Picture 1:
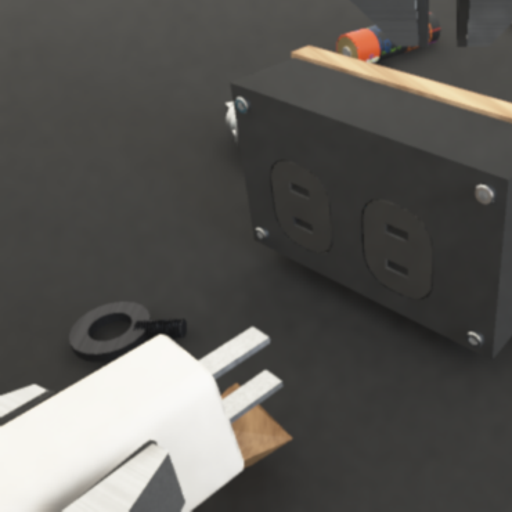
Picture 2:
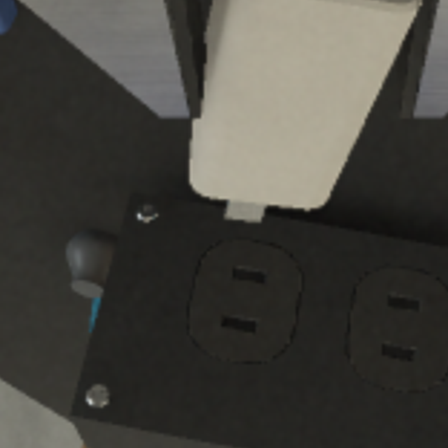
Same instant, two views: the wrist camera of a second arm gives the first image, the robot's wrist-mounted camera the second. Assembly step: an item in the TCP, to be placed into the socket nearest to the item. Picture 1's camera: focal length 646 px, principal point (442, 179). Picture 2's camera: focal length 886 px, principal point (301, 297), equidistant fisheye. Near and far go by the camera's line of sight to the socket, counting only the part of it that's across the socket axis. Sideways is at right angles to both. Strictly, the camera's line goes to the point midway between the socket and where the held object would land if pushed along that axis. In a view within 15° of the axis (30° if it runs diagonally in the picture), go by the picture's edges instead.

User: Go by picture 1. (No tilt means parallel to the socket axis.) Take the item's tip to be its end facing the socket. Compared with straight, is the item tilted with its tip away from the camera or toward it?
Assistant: It's tilted with its tip toward the camera.
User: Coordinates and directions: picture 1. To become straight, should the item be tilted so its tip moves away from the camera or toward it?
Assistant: It should be tilted so its tip moves away from the camera.
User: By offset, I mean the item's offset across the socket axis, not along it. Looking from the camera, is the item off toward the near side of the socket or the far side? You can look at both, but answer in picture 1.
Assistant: Near side
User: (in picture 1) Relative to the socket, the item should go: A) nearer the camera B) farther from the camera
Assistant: B
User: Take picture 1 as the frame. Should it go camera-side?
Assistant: No.
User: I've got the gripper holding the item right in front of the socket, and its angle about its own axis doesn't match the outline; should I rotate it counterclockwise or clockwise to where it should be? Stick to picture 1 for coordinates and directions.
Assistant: Rotate it 9° clockwise.
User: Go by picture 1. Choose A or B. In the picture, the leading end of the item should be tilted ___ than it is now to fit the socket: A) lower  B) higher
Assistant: B
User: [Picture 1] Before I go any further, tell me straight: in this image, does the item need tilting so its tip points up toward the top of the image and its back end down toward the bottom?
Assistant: Yes
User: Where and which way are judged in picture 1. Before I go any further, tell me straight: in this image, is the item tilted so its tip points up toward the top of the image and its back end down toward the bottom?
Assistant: No
